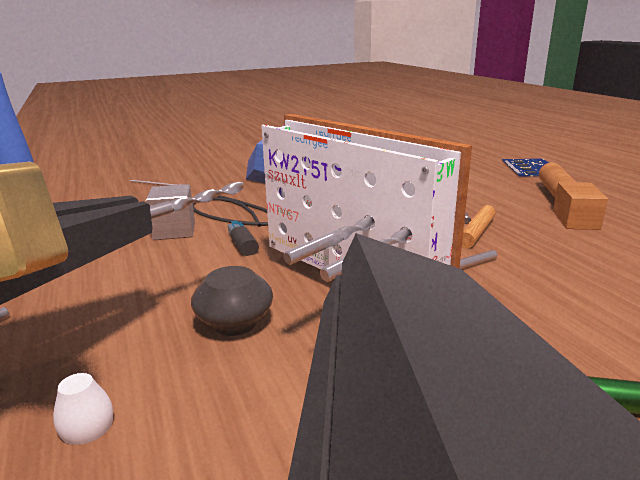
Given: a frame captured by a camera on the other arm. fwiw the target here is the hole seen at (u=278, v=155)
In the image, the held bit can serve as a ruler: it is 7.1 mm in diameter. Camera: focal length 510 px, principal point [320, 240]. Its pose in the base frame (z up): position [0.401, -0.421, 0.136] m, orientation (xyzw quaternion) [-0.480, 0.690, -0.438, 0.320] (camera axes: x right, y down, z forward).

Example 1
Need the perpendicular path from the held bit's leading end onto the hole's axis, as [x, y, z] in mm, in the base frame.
[0.6, 0.3, 12.5]

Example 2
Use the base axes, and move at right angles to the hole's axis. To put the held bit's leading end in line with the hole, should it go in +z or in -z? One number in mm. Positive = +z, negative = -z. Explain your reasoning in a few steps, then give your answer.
Move down in the image ≈ -11.9 mm, along [-0.31, -0.15, -0.94]
Move away from the camera ≈ -3.7 mm, along [0.85, 0.40, -0.35]
z: -11.9 × -0.94 + -3.7 × -0.35 = 12.5 mm
Answer: +12.5

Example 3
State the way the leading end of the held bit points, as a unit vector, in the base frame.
[0.30, -0.95, 0.05]

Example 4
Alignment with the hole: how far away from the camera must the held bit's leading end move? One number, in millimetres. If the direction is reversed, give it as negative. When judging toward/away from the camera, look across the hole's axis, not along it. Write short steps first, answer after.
Leading end at [241, 185], hole at [278, 155]
Gap along the axis ≈ 31.4 mm
Pushed straight in, it lands at [280, 174]
Its miss has a component of 3.5 px away from the camera
Scale that way ≈ 0.95 px/mm
Offset = 3.5 / 0.95 = 3.7 mm
Answer: -3.7

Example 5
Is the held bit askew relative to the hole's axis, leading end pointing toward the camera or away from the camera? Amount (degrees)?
Toward, 9°

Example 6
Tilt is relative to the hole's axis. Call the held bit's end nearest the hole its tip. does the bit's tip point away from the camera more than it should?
no

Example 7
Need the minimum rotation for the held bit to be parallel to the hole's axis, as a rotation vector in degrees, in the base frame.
[3, 1, 8]
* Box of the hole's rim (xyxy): [274, 149, 282, 161]
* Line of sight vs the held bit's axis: 65°
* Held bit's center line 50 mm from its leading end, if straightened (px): [169, 207]
